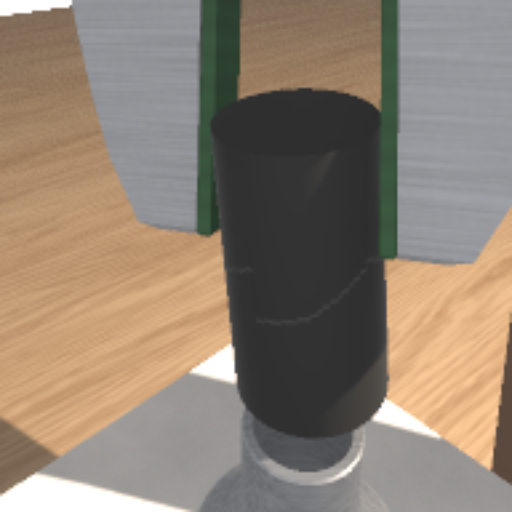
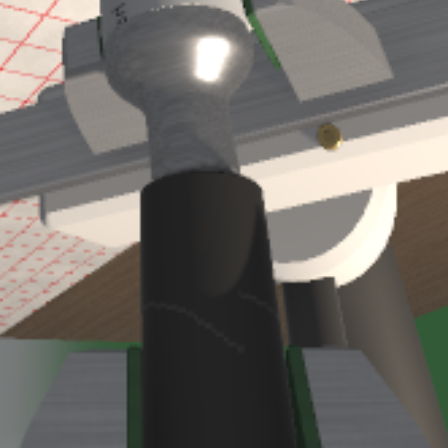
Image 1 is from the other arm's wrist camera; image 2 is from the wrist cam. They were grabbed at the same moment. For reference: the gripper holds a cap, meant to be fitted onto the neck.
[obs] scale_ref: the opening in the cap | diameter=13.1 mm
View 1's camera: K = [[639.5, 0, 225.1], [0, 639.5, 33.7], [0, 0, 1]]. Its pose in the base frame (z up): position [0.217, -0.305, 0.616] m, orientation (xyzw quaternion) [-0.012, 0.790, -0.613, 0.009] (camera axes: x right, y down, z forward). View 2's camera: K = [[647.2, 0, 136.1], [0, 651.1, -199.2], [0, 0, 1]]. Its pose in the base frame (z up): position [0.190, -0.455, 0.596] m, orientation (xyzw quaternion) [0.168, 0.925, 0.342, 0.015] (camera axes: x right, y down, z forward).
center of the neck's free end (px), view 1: x=302, y=425
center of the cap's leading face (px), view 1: x=311, y=375
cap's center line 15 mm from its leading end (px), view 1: x=303, y=252
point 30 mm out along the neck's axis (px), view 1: x=313, y=154
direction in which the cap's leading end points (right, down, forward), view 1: [0.09, 0.96, 0.26]
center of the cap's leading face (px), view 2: x=200, y=192
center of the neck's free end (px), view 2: x=197, y=184
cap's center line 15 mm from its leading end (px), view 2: x=211, y=339
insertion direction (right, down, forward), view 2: [-0.09, -0.65, 0.75]
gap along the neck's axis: 2 mm
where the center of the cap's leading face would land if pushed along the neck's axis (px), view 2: x=197, y=172
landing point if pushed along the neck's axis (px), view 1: x=310, y=393
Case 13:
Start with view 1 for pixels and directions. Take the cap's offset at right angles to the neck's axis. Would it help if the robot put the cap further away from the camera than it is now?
No
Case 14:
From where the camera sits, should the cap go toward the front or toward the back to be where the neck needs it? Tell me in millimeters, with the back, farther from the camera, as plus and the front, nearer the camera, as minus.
-4 mm
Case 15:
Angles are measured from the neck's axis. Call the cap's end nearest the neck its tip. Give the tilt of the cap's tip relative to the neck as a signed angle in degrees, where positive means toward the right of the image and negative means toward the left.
+5°
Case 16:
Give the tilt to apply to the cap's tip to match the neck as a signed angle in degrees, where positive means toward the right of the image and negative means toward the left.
-5°
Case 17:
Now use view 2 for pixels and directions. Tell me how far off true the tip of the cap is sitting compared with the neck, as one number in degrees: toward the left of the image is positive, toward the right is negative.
-5°
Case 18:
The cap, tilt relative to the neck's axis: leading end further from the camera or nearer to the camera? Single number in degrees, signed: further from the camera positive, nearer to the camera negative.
-1
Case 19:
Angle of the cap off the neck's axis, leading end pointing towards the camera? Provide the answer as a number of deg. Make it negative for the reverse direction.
1
